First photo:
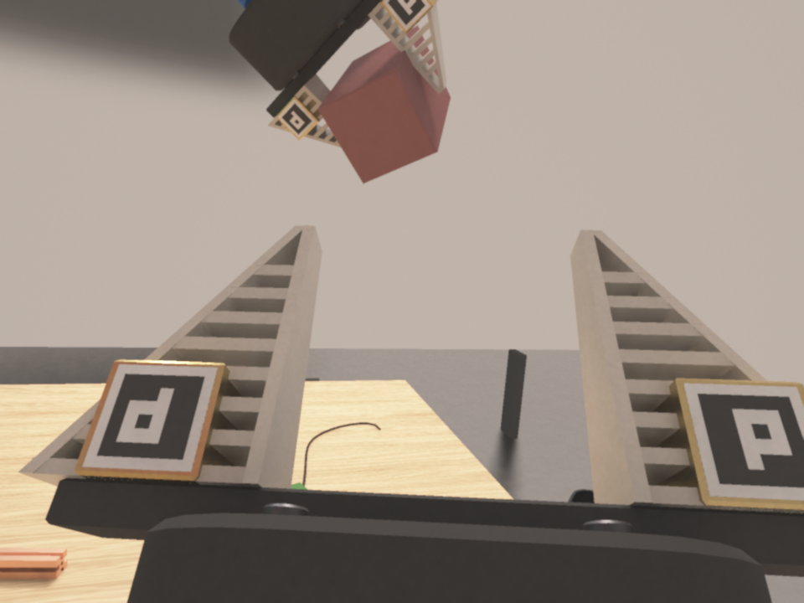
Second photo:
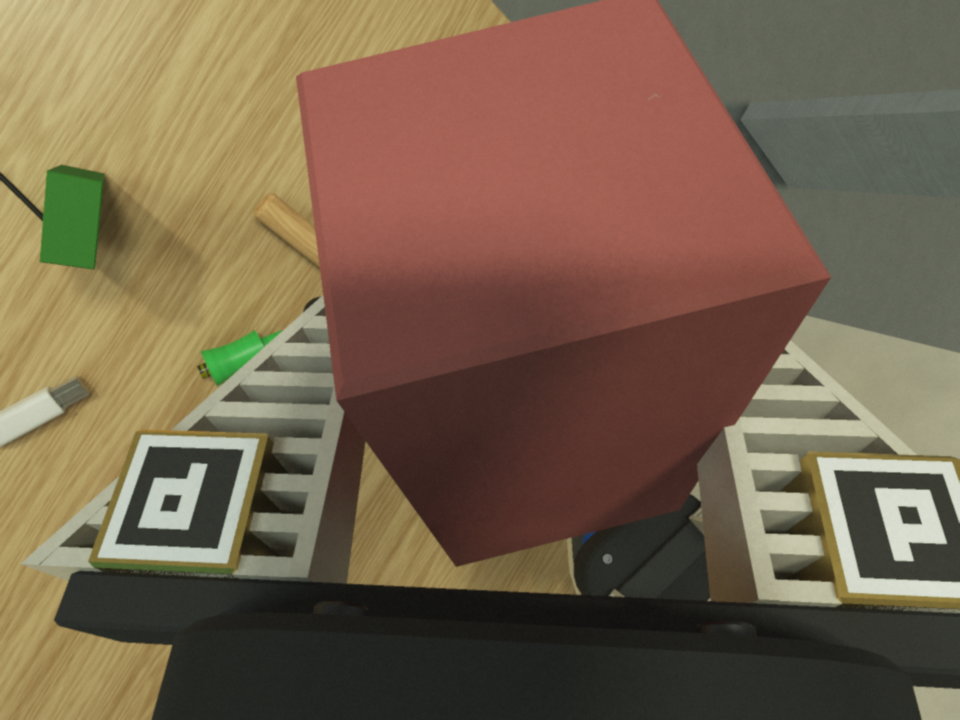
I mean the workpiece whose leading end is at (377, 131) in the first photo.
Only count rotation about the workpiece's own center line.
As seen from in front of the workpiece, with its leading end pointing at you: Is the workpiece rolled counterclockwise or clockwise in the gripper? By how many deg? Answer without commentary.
clockwise, 15.8°
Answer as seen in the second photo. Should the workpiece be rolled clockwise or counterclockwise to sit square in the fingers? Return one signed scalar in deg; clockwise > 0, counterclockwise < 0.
15.8
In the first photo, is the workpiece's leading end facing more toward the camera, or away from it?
toward
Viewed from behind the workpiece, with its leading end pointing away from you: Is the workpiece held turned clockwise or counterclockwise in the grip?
counterclockwise
